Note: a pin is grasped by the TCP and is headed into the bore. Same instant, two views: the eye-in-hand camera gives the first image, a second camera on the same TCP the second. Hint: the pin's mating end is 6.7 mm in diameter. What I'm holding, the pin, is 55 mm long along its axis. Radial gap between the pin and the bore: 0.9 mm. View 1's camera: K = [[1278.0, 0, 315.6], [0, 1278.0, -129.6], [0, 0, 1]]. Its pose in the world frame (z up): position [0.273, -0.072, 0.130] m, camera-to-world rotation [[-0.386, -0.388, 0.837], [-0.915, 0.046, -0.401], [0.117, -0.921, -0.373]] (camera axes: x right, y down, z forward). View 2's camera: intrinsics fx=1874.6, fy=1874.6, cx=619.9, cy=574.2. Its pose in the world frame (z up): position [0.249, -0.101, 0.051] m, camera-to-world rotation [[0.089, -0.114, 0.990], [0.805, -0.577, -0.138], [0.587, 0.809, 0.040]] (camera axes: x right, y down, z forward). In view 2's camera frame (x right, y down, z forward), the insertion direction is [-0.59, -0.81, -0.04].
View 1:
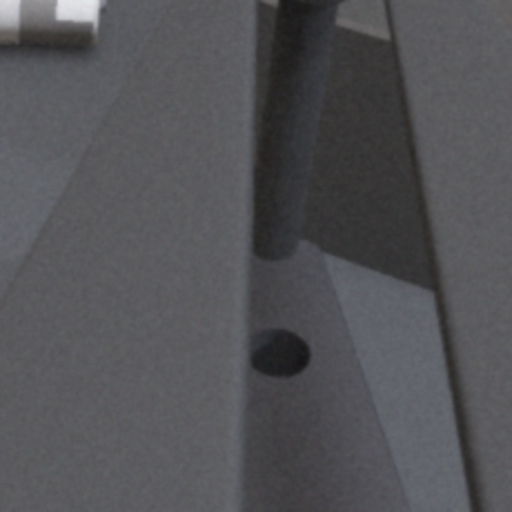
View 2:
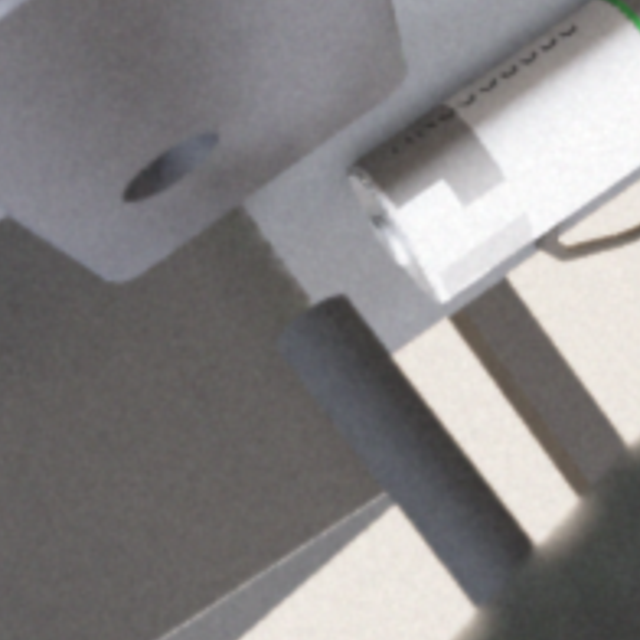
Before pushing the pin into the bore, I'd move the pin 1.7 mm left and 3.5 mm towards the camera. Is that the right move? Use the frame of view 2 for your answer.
No. Swing the pin's rear end 9° away from the camera, pivoting on its tip. Then make that move, and slide it straight in.
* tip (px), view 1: (271, 240)
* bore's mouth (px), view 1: (277, 352)
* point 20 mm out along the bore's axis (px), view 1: (294, 224)
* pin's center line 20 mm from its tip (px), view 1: (290, 120)
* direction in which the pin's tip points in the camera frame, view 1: [-0.13, 0.85, 0.51]
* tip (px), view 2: (312, 322)
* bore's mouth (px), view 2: (170, 167)
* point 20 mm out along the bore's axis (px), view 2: (330, 385)
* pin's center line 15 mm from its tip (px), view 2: (428, 475)
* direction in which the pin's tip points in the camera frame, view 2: [-0.61, -0.79, 0.11]
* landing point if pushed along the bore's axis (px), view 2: (197, 164)
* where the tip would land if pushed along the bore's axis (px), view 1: (259, 333)
